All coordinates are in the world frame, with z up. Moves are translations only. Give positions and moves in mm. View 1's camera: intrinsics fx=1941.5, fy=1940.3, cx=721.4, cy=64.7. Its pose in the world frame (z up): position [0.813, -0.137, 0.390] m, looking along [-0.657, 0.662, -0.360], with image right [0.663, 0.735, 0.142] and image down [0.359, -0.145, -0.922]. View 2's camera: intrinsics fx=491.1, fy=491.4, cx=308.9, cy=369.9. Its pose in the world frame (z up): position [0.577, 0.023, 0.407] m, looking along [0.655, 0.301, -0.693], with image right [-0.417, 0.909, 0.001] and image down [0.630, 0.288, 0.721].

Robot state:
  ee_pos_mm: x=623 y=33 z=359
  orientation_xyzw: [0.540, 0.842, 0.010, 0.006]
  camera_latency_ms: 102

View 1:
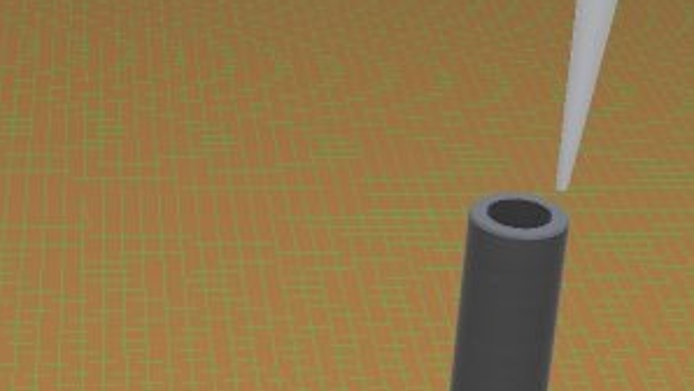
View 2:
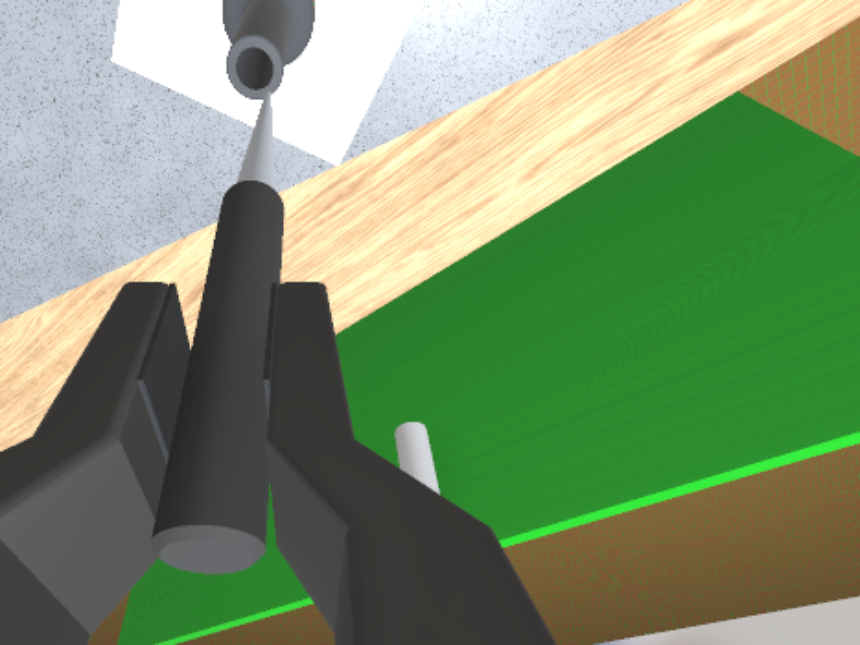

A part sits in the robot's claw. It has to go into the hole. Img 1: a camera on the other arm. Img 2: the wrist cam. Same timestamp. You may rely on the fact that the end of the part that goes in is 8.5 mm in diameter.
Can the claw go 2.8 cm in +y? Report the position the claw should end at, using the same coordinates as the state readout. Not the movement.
x=623 y=61 z=359
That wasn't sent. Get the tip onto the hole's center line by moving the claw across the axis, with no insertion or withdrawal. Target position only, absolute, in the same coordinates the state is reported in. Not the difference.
x=620 y=28 z=359
